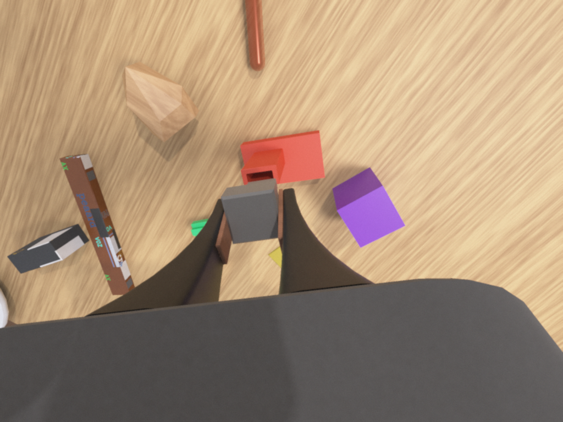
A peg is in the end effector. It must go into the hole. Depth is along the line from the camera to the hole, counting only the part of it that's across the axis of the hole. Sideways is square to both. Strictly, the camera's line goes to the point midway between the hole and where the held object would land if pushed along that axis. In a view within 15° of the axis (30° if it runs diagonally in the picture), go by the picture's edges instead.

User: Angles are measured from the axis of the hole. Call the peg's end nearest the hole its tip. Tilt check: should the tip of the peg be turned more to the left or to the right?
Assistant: right

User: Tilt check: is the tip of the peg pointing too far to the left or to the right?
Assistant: left

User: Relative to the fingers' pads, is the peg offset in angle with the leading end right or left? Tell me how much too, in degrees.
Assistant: 0°

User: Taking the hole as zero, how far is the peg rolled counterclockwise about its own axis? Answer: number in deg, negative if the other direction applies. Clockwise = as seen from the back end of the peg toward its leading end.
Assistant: 0

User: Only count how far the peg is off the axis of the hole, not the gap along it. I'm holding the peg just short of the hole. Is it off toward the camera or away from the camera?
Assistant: It's off toward the camera.

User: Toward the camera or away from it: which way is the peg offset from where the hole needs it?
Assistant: Toward

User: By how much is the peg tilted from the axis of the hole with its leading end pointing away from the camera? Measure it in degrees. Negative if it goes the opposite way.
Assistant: 1

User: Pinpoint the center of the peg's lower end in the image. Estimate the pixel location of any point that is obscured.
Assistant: [262, 185]

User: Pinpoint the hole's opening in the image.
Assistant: [260, 177]

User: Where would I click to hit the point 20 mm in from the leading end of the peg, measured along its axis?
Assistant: [258, 198]

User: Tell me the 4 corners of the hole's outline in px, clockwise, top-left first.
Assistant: [246, 173], [272, 170], [274, 180], [248, 183]

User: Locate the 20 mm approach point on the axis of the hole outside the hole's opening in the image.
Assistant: [254, 188]

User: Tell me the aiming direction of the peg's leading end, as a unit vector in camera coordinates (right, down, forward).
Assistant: [0.04, -0.39, 0.92]

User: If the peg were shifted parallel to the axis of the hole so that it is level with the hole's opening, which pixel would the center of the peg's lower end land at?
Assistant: [266, 176]

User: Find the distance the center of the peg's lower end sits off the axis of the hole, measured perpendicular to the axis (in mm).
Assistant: 4

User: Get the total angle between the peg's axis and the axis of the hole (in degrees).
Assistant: 3
